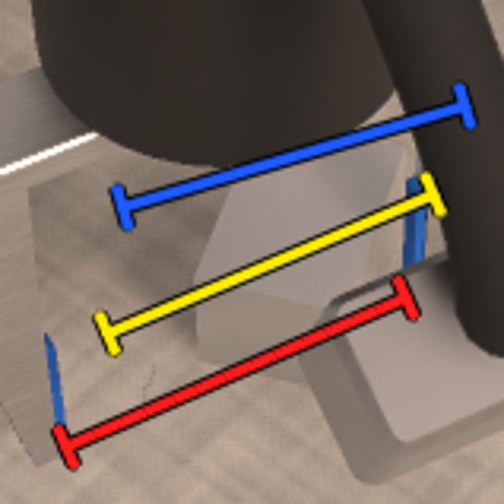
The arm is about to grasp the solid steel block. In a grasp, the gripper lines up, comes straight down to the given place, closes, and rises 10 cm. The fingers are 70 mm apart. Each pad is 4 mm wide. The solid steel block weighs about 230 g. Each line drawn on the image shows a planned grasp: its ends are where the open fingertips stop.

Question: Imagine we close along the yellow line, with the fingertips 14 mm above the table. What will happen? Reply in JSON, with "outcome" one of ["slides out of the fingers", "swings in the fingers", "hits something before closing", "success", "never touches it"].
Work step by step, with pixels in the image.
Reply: Open fingertips: (107, 333) and (433, 194)
Way in: clear.
The fingers overlap it by 10 mm from their tips.
Width at the pads: 40 mm
Once gripped, the pads press on it about 25° from head-on.
Weight: about 230 g
Center of mass: (302, 254), 1 mm horizontally from the middle of where it's gripped
The pads can hold that.
Answer: {"outcome": "success"}
